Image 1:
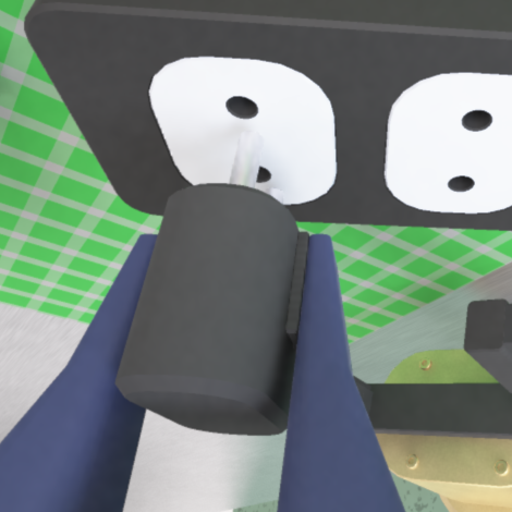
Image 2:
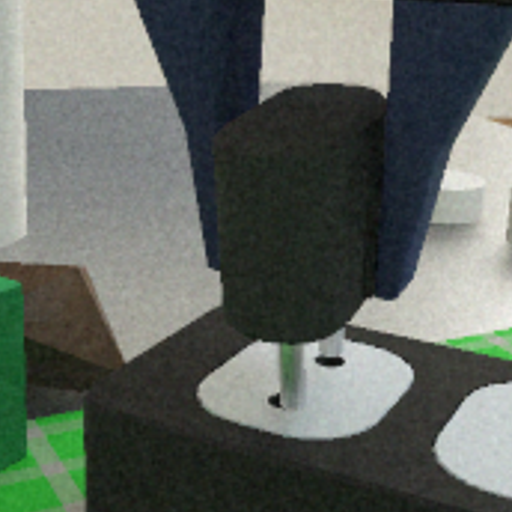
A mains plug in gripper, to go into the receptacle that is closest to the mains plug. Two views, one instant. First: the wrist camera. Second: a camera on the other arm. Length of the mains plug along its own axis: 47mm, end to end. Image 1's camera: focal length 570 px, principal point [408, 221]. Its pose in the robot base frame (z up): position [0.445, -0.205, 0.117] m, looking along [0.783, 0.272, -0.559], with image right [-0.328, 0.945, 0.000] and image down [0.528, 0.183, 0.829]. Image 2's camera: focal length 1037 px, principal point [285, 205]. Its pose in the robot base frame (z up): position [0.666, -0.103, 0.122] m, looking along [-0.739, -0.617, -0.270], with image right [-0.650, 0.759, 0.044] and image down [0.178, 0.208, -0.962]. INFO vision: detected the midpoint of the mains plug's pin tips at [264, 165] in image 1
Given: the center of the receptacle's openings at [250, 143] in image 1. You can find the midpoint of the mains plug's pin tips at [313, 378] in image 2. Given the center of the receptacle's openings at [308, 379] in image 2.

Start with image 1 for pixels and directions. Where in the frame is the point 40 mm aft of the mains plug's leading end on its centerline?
[223, 369]

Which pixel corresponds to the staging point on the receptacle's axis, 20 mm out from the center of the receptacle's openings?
[232, 230]

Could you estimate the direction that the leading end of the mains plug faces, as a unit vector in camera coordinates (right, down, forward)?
[0.05, -0.88, 0.48]

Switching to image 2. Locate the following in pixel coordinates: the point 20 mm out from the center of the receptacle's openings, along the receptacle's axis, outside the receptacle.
[314, 272]

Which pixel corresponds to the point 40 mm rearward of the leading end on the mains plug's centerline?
[307, 155]

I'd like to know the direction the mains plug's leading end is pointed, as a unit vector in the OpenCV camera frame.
[0.03, 0.94, 0.33]

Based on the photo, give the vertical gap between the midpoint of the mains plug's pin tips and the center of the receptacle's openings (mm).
2 mm

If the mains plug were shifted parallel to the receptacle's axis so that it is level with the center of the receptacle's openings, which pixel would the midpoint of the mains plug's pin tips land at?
[312, 391]

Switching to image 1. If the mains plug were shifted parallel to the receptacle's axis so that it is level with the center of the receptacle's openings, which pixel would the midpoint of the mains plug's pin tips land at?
[266, 156]

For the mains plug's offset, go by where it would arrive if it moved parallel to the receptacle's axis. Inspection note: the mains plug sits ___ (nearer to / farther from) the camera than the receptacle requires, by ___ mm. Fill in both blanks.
Farther from, 3 mm

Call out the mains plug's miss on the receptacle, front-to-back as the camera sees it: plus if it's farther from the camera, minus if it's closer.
+3 mm

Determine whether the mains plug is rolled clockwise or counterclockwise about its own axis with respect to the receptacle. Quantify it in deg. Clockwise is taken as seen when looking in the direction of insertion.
Counterclockwise, 4°

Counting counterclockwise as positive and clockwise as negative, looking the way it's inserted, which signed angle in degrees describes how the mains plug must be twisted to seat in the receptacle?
-4°

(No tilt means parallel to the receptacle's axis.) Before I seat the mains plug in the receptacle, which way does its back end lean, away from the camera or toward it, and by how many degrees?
Away from the camera, by 6 degrees.

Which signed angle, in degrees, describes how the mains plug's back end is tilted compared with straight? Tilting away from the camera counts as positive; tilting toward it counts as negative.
+6°

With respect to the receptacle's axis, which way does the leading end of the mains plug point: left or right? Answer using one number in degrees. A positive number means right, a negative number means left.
+1

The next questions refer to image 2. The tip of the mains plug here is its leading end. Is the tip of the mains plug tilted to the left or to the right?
The tip is tilted to the right.
